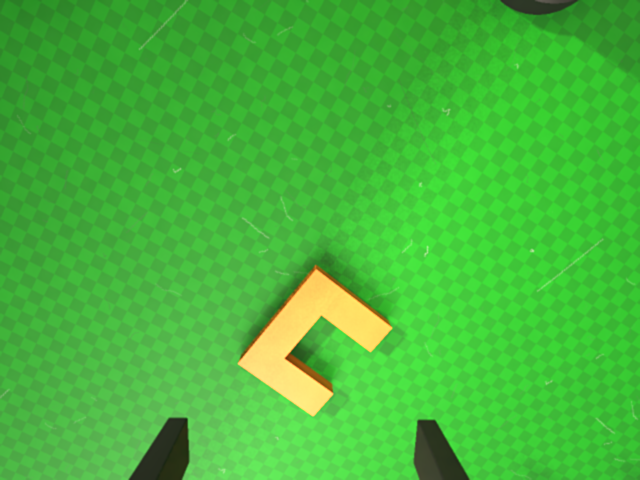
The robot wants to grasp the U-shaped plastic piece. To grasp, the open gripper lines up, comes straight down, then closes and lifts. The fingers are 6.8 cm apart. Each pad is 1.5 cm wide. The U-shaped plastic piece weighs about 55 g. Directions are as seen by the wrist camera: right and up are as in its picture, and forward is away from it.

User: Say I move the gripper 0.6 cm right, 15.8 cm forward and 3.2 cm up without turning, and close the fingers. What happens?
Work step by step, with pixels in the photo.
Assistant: Open fingertips: (275, 277) and (367, 279)
Their height above the table: 0.6 cm
Way in: clear.
The fingers overlap it by 0.7 cm from their tips.
They meet a corner or a slope.
That's too steep for friction to hold.
Answer: It slips out as the fingers close.

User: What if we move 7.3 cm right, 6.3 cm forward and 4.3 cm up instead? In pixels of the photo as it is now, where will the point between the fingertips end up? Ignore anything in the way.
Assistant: (463, 276)

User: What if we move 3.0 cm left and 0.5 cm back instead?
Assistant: (198, 451)
